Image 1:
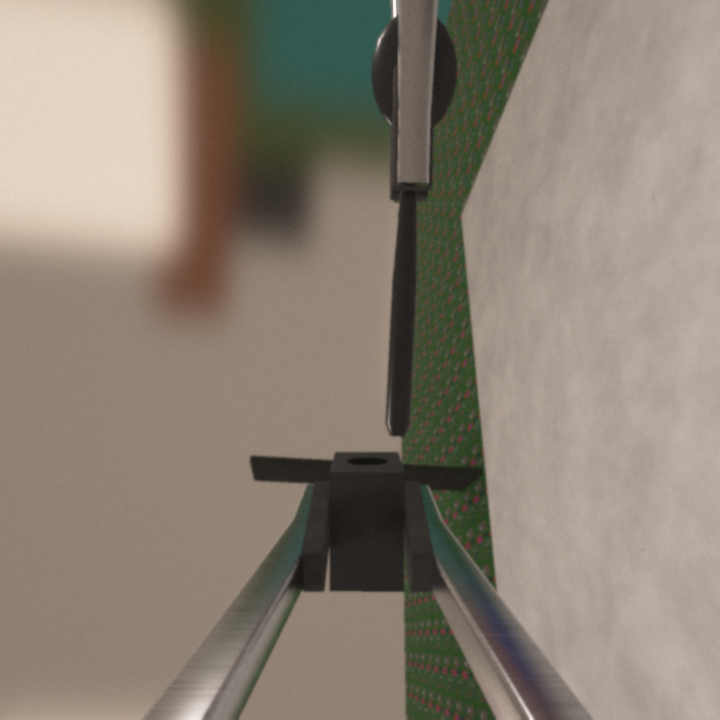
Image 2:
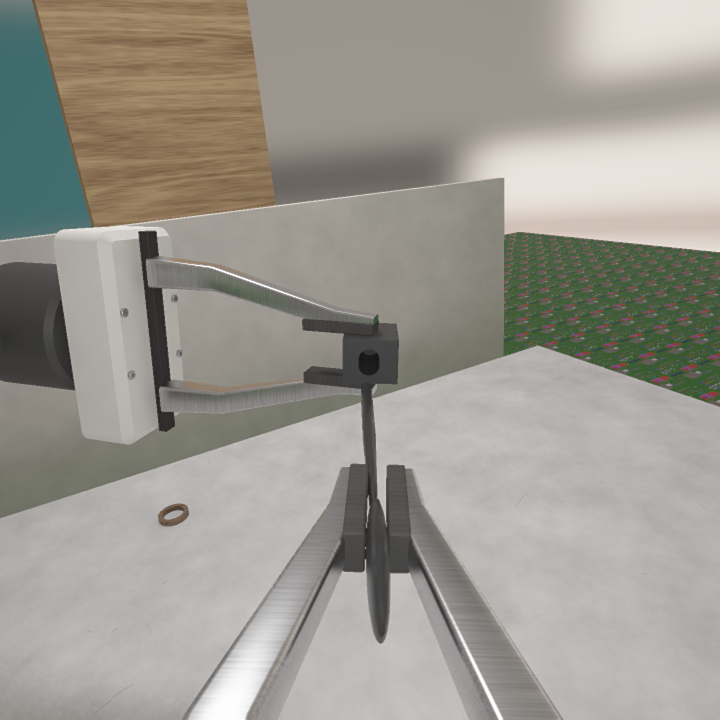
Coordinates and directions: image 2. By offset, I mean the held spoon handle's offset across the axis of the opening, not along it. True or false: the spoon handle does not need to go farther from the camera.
True

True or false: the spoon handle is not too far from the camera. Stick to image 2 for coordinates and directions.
False

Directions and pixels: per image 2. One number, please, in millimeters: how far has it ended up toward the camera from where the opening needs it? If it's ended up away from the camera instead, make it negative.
-9.5 mm

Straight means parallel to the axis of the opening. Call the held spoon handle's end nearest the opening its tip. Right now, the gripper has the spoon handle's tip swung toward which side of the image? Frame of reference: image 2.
Left

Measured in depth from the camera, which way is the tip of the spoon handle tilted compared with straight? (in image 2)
Toward the camera

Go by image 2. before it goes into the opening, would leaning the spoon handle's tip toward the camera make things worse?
yes
